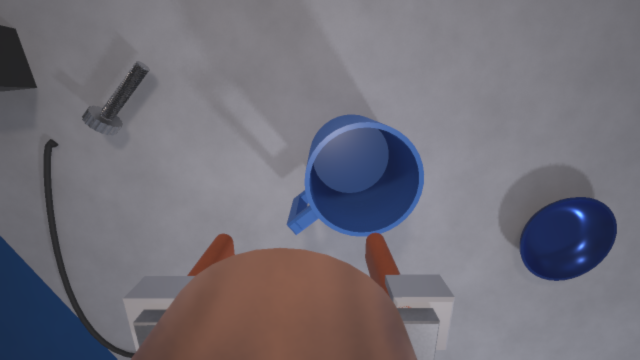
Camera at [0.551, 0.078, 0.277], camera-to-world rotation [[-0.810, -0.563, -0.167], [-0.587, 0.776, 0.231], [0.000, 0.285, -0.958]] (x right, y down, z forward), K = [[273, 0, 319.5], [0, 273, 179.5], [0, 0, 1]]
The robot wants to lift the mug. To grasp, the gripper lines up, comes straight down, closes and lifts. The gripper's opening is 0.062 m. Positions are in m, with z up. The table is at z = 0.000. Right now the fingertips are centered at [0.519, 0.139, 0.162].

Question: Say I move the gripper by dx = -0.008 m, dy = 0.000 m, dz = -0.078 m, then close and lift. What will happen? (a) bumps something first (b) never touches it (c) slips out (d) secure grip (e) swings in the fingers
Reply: d

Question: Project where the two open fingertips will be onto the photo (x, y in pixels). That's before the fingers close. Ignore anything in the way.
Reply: [274, 200] and [356, 199]
